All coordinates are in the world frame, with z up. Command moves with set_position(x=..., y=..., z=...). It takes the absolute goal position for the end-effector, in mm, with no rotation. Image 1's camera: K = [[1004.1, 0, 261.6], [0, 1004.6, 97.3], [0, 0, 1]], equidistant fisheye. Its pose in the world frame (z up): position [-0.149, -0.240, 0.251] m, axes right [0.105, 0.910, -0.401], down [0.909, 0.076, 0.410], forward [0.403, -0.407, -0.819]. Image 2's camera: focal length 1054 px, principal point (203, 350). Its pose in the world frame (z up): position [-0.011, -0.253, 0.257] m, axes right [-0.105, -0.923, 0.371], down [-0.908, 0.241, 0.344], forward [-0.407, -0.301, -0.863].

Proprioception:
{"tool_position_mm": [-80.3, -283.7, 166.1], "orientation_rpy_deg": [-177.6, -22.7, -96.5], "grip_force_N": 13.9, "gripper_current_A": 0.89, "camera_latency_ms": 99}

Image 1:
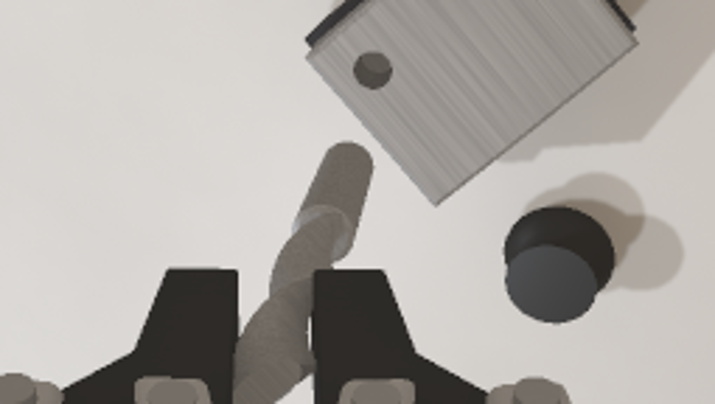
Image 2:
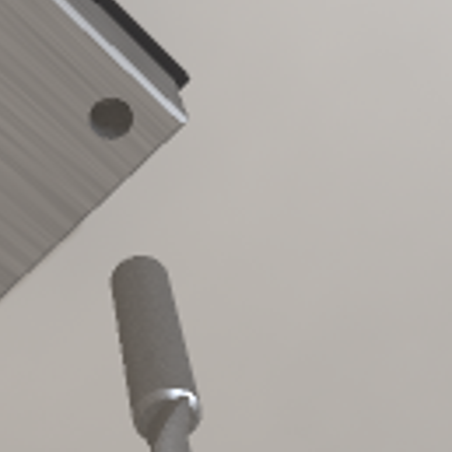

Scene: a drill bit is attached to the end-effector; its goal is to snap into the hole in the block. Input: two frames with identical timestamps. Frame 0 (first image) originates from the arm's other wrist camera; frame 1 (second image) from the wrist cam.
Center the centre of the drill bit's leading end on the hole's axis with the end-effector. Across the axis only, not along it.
set_position(x=-82.7, y=-285.0, z=165.9)
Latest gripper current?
0.89 A
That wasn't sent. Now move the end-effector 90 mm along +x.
set_position(x=9.7, y=-283.7, z=166.1)
